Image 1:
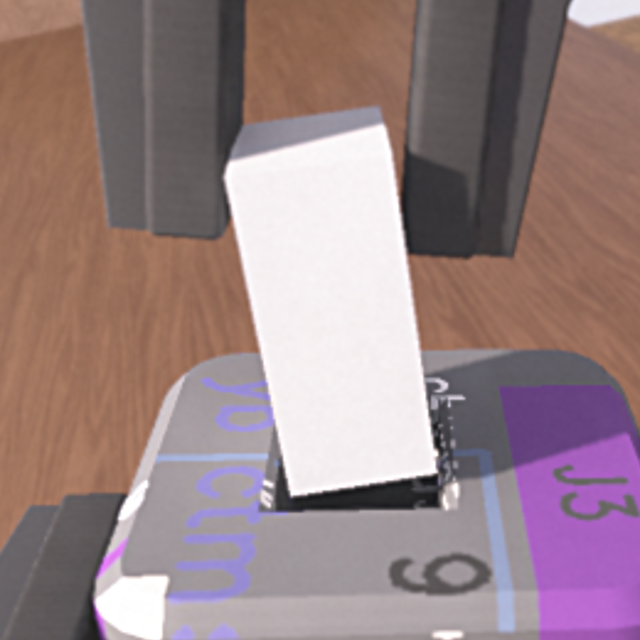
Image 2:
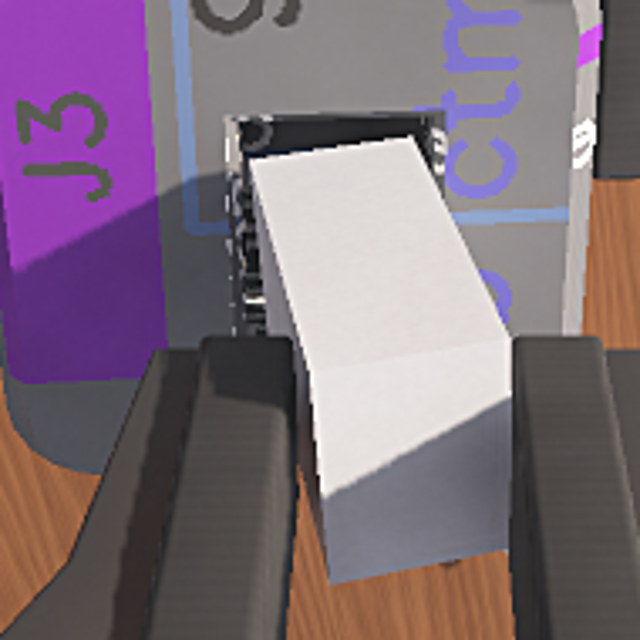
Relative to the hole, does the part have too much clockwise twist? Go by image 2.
No.
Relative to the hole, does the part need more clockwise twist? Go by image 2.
Yes.
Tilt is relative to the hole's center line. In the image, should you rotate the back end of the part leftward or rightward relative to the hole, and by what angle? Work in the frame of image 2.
Leftward, 7°
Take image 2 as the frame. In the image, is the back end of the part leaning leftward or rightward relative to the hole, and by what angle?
Rightward, 7°
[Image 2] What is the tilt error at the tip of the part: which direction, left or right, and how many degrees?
Left, 7°
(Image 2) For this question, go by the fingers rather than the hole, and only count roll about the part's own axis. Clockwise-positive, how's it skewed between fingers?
-3°
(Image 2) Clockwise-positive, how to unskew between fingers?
+3°
